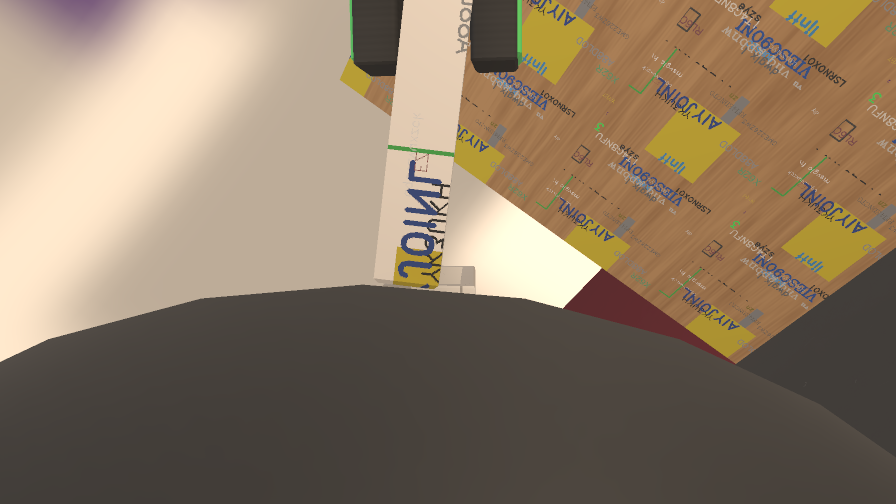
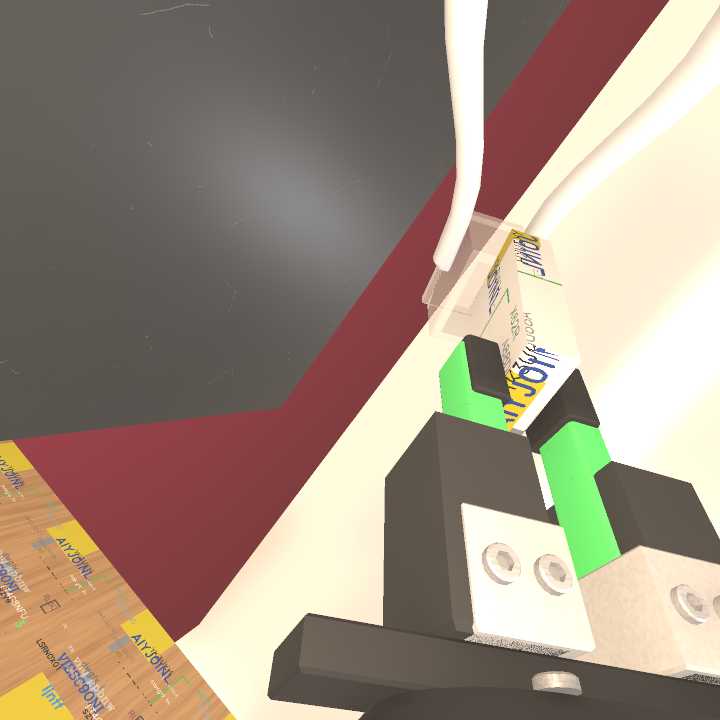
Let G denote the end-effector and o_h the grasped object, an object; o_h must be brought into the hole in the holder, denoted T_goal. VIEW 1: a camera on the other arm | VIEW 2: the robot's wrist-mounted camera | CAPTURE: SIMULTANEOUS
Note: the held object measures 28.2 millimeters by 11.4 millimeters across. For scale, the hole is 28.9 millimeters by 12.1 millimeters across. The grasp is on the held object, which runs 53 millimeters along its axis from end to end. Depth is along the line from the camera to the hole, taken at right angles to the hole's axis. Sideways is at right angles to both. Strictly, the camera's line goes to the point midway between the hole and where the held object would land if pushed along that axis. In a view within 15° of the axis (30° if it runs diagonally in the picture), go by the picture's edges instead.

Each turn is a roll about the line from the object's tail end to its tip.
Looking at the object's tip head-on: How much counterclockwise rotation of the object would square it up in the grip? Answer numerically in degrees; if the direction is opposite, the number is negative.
+6
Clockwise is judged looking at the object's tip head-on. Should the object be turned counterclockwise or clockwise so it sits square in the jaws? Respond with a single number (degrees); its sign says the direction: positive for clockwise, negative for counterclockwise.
-6
